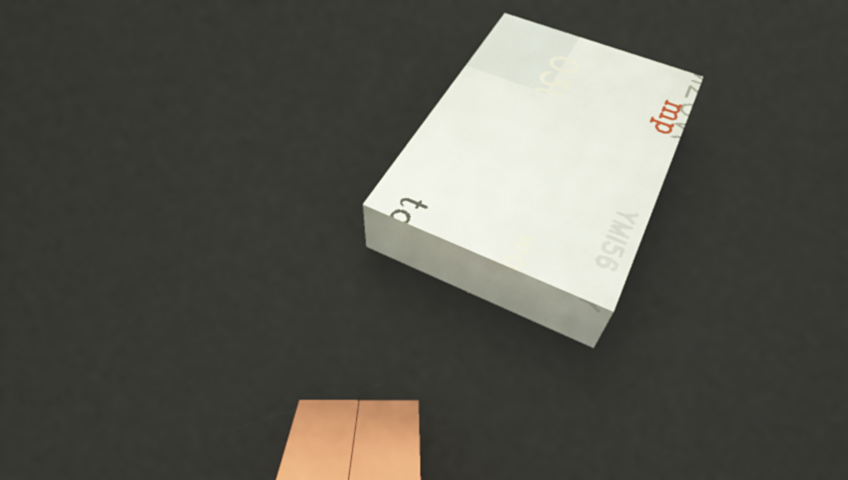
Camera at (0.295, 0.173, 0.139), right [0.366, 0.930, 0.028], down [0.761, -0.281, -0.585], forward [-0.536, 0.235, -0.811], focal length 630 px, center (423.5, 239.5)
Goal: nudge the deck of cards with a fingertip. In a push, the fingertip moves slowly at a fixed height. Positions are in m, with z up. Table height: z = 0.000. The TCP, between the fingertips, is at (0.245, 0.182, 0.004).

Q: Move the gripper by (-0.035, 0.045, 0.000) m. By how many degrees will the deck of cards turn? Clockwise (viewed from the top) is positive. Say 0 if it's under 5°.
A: 0

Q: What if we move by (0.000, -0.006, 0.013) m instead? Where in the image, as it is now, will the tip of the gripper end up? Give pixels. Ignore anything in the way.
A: (328, 404)
